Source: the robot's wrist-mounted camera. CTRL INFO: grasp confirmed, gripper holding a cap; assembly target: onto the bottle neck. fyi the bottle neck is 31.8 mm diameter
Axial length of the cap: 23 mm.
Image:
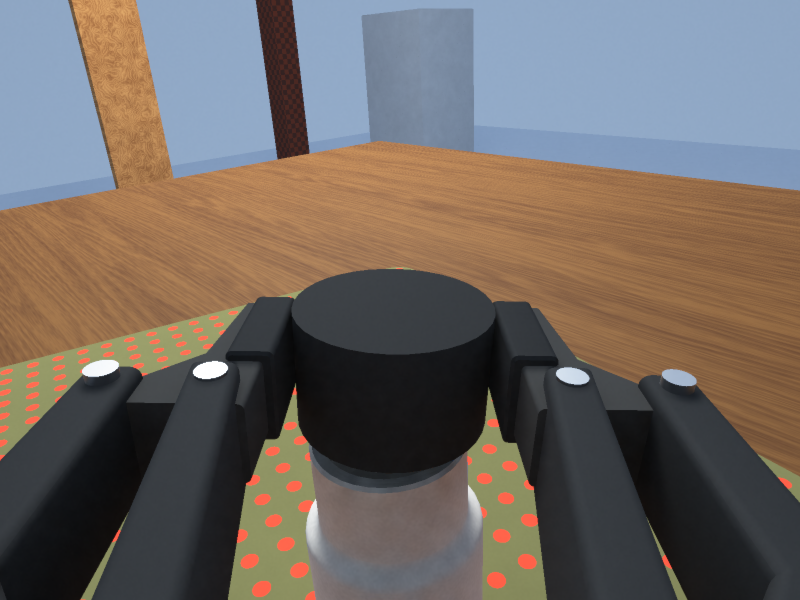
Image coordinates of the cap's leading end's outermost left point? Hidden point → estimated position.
(298, 412)
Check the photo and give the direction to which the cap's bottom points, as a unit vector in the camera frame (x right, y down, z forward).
[-0.03, 0.92, 0.40]
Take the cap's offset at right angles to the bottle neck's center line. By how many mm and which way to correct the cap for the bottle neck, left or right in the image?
1.1 mm left
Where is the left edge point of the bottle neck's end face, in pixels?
(311, 440)
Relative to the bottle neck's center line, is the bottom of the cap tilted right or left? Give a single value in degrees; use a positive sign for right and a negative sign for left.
-4.3
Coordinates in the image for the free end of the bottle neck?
(388, 434)
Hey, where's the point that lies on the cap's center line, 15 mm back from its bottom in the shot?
(393, 344)
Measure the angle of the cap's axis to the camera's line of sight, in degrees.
55.0 deg
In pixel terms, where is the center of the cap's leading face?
(391, 410)
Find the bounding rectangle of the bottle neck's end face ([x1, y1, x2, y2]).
[312, 391, 463, 487]
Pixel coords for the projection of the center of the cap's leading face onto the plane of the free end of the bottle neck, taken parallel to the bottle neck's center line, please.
(393, 430)
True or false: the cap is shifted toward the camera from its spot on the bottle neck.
False
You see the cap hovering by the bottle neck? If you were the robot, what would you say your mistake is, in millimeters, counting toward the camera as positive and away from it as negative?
-1.1 mm
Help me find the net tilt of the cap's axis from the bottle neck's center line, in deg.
4.3 deg
